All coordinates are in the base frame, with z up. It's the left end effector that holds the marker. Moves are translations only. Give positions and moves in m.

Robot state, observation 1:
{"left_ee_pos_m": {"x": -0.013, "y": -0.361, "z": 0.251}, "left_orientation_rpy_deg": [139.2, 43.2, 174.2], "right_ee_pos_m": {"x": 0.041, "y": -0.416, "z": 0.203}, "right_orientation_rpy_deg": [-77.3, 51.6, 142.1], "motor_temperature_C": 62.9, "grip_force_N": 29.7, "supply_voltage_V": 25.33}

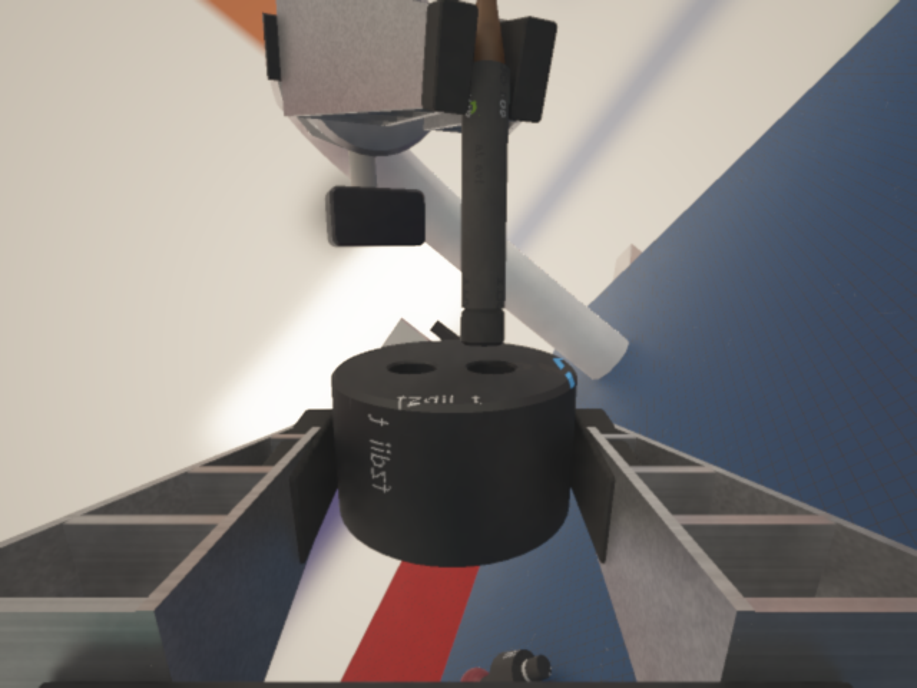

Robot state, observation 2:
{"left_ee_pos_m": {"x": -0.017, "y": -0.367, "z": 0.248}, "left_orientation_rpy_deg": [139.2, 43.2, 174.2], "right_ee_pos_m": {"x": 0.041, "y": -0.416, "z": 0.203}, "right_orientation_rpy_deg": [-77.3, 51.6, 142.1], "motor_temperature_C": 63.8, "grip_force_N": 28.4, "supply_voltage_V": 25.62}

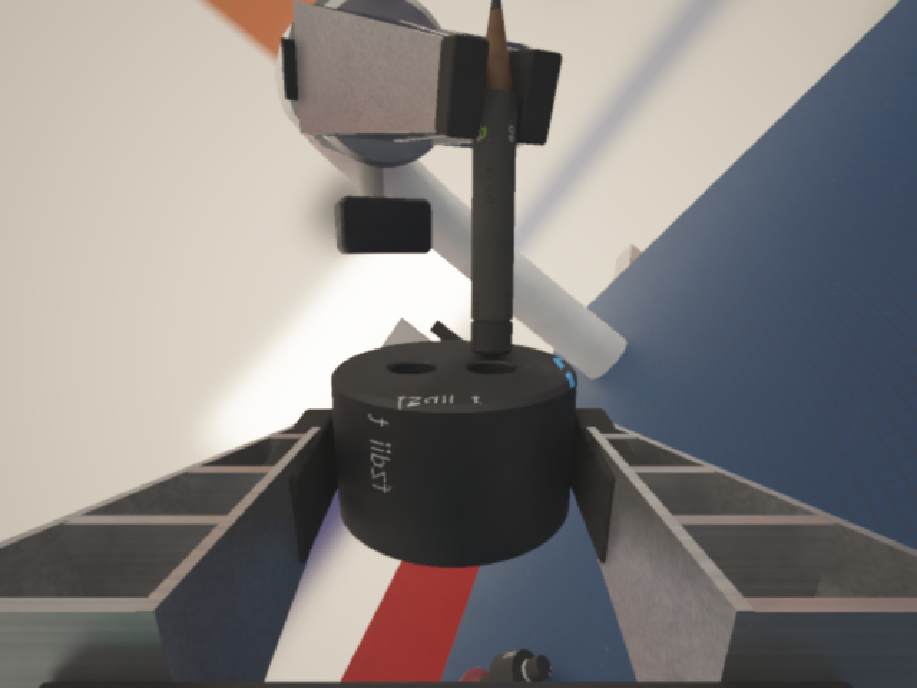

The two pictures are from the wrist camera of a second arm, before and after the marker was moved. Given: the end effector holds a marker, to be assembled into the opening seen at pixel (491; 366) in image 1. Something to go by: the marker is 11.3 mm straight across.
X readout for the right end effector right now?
0.041

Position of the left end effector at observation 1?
{"x": -0.013, "y": -0.361, "z": 0.251}

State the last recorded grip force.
28.4 N
